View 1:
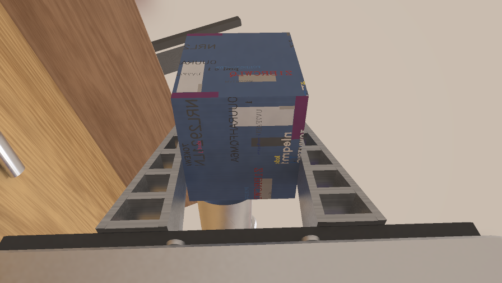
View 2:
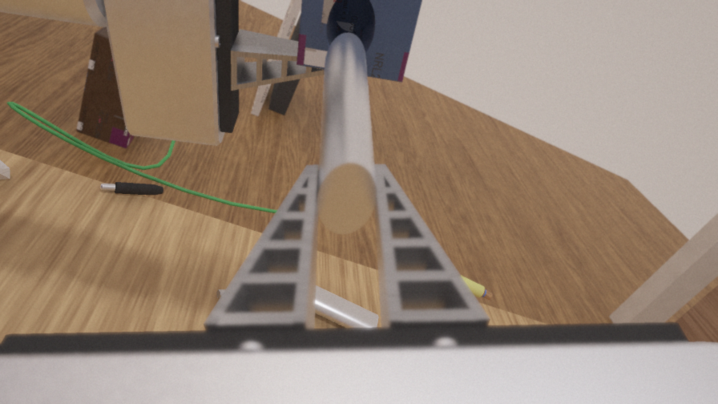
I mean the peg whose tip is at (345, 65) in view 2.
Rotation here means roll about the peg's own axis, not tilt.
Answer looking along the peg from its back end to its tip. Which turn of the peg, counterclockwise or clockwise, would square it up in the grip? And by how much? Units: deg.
counterclockwise, 7°
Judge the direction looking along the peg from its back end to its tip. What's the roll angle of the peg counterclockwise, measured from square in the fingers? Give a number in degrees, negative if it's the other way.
-7
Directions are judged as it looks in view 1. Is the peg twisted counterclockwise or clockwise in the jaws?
counterclockwise
